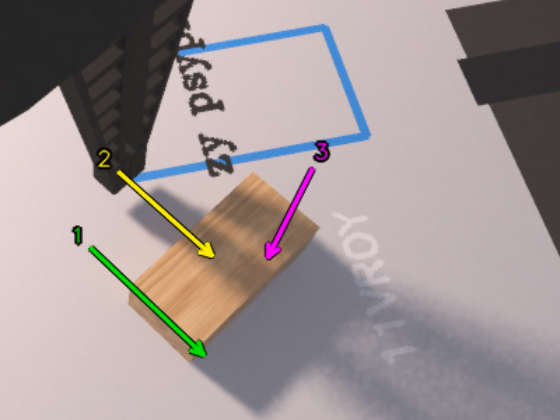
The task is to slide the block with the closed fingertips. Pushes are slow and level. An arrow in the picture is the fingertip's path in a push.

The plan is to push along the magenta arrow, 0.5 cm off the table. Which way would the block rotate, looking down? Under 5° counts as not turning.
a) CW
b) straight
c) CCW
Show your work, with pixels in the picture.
The push goes from (312, 169) to (268, 256).
In the picture, it goes mostly down.
The center of mass is at (221, 266). Projected to the push's height, it's at (219, 271).
The push's line passes right of the center of mass.
Pushing down, right of the center of mass, turns it clockwise.
Answer: a
